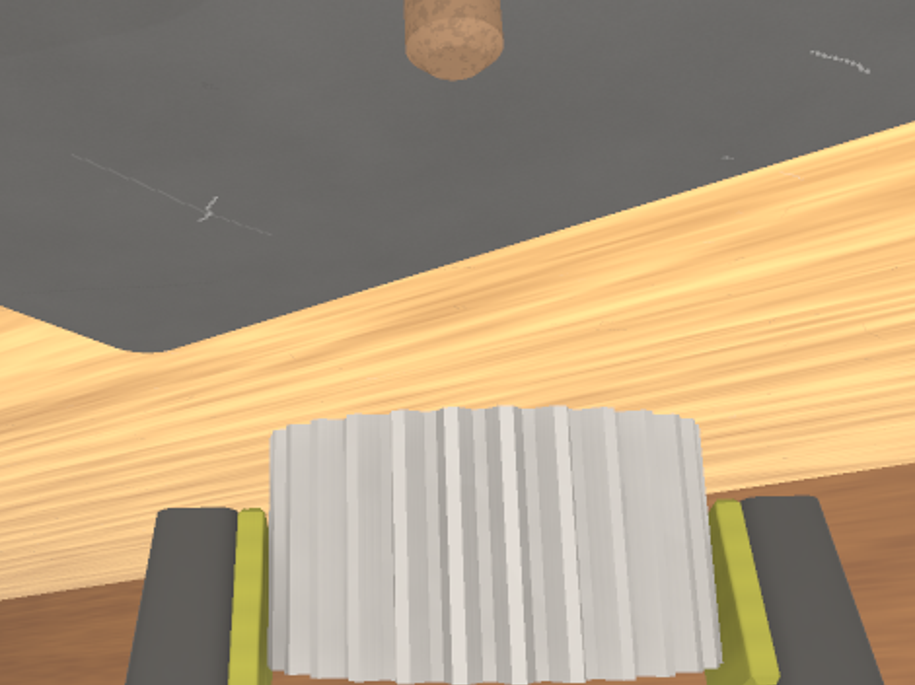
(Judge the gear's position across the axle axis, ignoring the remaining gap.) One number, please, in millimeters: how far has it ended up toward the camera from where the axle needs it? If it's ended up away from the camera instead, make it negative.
+1 mm
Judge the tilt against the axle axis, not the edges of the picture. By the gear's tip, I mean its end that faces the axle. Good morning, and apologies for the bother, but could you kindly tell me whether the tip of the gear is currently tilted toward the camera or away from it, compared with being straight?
Toward
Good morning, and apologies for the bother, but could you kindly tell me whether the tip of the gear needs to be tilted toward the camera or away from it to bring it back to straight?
Away
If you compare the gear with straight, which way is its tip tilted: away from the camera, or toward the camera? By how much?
Toward the camera, 10 degrees
